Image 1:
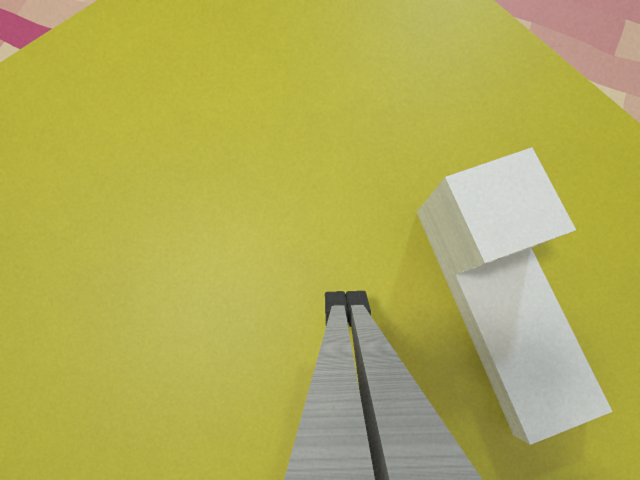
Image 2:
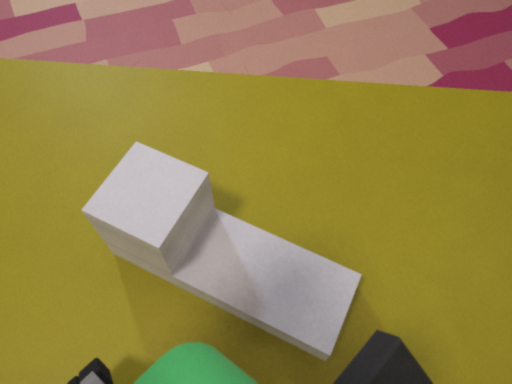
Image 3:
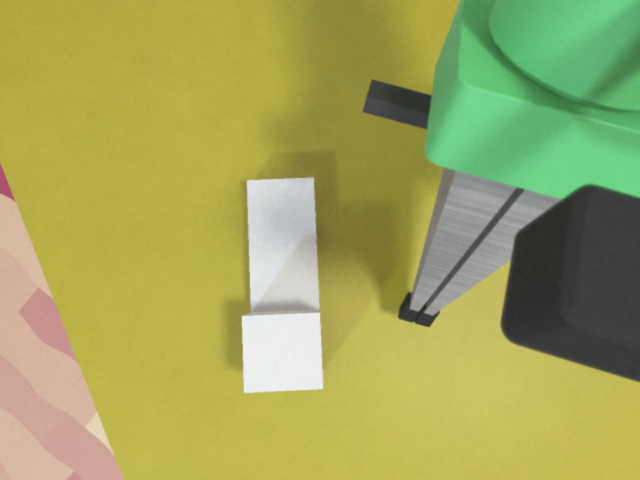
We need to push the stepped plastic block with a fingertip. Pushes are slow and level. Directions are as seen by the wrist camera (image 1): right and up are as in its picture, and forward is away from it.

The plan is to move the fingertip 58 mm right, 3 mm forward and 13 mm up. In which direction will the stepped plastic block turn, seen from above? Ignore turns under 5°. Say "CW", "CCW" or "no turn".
no turn
